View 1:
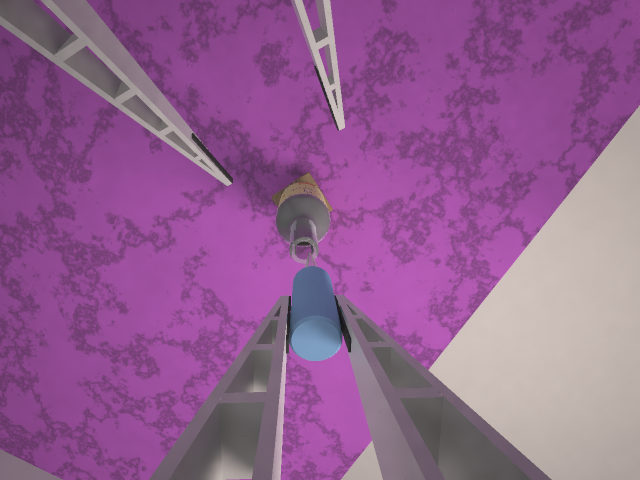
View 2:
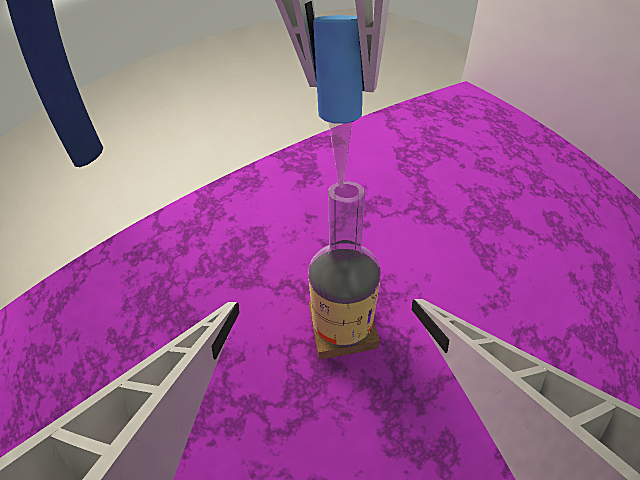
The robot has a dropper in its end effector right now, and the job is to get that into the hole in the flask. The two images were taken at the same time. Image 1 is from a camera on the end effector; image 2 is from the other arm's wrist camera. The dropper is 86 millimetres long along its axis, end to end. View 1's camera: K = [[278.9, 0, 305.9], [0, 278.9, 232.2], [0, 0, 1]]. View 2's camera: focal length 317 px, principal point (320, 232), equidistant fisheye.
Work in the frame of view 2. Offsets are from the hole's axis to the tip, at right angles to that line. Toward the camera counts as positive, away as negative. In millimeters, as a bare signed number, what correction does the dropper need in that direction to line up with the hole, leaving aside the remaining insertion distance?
4

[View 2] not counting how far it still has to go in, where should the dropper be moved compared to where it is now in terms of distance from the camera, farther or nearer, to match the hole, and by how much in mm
nearer, 4 mm

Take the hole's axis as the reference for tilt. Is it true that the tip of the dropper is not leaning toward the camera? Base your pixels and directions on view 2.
Yes

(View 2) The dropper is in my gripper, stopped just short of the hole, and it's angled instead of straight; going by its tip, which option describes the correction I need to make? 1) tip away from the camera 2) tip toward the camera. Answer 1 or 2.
2

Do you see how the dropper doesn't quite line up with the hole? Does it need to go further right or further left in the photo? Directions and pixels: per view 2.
It needs to go further right.

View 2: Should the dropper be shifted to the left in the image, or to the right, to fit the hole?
It should be shifted to the right.
